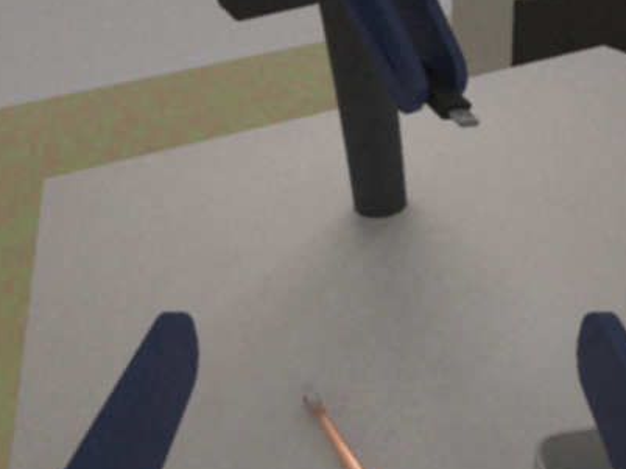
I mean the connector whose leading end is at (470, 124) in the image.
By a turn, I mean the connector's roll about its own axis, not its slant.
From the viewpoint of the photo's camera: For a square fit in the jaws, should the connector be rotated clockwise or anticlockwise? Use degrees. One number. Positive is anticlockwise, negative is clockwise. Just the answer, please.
16

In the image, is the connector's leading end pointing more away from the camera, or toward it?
Toward

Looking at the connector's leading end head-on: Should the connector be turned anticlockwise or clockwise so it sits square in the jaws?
Anticlockwise

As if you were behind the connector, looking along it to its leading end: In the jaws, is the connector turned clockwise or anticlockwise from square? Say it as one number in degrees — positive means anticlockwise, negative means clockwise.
16

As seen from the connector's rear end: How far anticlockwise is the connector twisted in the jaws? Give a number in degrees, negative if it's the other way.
16
